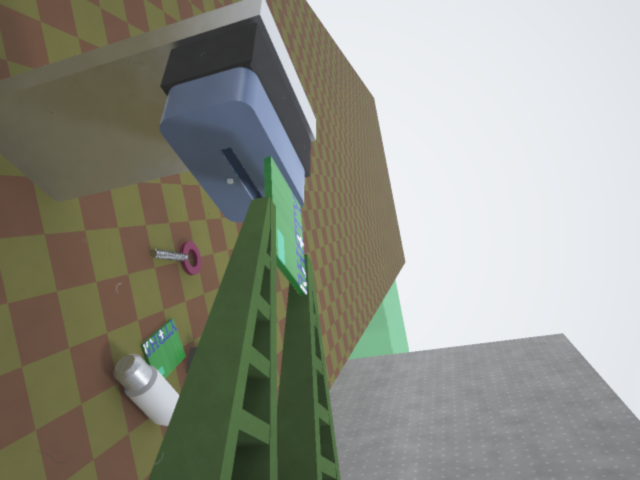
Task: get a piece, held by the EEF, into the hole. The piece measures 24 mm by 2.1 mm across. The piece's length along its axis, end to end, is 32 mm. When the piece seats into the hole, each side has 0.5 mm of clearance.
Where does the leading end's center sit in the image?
(283, 182)

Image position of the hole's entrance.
(244, 177)

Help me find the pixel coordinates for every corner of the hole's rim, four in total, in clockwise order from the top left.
(220, 150), (230, 148), (264, 201), (256, 203)

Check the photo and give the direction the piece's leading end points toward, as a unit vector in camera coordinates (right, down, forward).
[-0.08, -0.82, 0.57]

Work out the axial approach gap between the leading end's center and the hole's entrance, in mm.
5

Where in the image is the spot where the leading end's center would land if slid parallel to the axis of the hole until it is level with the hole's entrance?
(283, 170)

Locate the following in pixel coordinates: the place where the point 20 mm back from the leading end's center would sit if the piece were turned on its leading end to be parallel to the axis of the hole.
(279, 237)

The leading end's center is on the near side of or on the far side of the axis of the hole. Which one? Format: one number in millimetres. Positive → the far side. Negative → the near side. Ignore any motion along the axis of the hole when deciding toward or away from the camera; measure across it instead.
-5

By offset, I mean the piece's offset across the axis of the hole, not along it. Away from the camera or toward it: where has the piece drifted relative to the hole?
Toward it

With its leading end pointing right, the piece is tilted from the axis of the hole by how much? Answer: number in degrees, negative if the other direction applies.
-5
